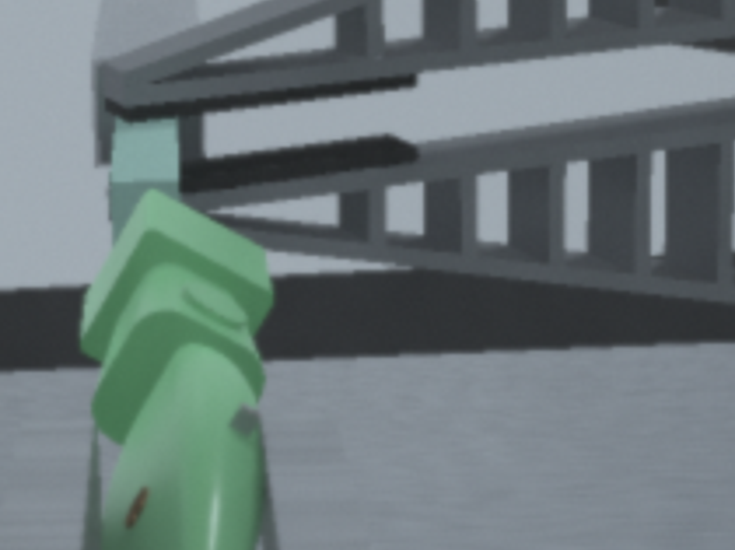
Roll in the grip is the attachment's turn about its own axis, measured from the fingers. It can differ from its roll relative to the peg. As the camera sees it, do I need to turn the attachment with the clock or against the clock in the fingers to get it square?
against
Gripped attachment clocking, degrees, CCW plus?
-31°
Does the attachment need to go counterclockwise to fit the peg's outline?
Yes
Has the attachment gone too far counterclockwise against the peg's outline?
No
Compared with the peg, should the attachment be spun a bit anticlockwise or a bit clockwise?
anticlockwise
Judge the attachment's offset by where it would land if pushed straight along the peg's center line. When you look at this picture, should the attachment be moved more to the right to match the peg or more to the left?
left
